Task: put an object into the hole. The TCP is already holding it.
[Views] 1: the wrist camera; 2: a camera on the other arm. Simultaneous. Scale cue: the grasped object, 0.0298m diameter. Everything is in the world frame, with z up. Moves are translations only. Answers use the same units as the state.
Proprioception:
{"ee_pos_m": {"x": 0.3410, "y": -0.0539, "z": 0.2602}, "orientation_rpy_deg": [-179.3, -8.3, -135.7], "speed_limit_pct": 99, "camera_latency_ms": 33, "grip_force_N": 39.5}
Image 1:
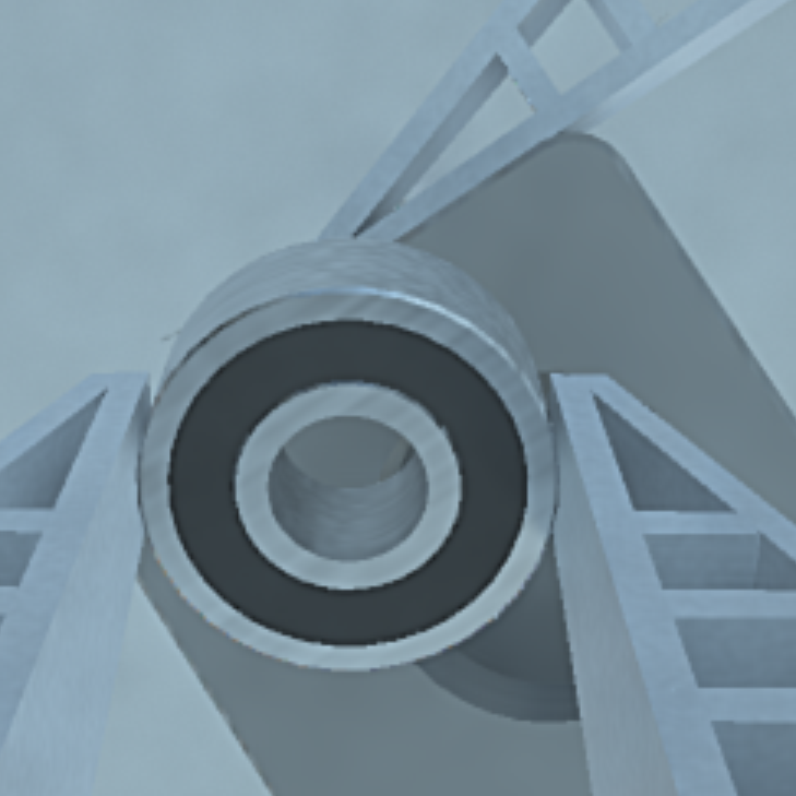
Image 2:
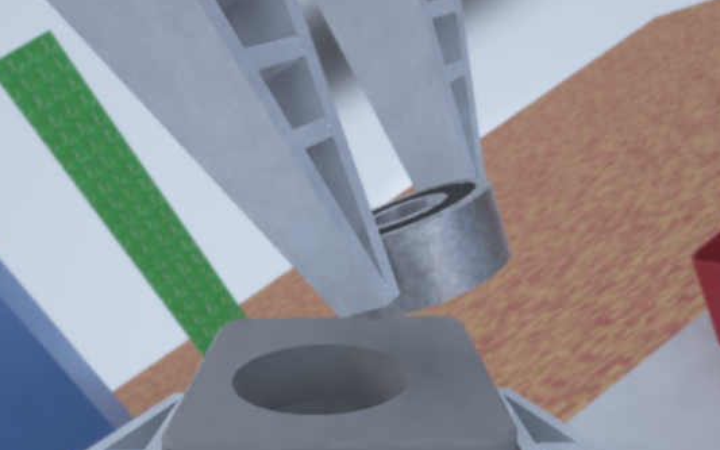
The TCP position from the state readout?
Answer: {"x": 0.3410, "y": -0.0539, "z": 0.2602}
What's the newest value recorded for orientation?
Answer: [-179.3, -8.3, -135.7]
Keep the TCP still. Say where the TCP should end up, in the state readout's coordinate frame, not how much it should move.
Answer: {"x": 0.3410, "y": -0.0539, "z": 0.2602}
